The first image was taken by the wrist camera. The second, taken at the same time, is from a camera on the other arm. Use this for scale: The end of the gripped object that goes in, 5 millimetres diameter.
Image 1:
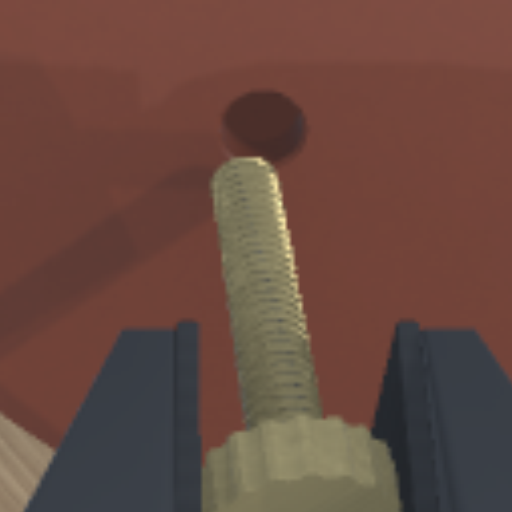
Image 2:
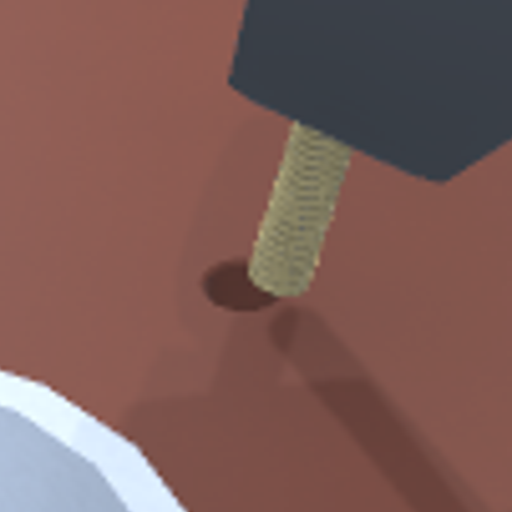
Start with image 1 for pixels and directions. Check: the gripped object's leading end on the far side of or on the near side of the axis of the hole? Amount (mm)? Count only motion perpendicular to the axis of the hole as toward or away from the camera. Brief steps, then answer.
Image 1: tip at (244, 180), hole at (261, 131)
Image 2: tip at (278, 279), hole at (242, 284)
Let g be the gap along the axis, d the offset away from image 1's camera, and s the offset to the right in image 1
s ≈ -1.5 mm
In image 1 it looks 3.4 mm out along the axis: 0.47 g + 0.88 d + 0.01 s = 3.4
In image 2 it looks 0.6 mm out along the axis: 0.78 g - 0.03 d + 0.62 s = 0.6
Solving: g = 2.1 mm, d = 2.8 mm
So: 2.8 mm to the far side
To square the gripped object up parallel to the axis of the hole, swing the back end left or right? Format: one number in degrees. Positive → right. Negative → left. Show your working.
Tip at (244, 180)
20 mm back along its center line: (278, 387)
If it were straight, that would be at (254, 344)
The difference has a component of 20.0 px right
At about 16.11 px/mm, that's 20.0 / 16.11 = 1.2 mm
Its back end leans asin(1.2 / 20) = 3° that way, so its tip points left
So: -3
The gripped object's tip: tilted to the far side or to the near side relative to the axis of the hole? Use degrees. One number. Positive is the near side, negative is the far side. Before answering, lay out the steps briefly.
If it were straight, the gripped object would be seen about 30° from end-on
It's seen about 41° from end-on
Its back end leans 41 - 30 = 11° to the far side, so its tip points to the near side
So: 11
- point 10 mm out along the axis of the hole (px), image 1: (268, 201)
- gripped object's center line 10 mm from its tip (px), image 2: (310, 175)
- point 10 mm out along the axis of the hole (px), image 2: (248, 184)
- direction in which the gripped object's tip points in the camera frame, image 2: [-0.16, 0.75, 0.64]
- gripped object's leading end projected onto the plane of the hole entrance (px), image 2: (276, 299)
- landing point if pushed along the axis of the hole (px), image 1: (243, 166)
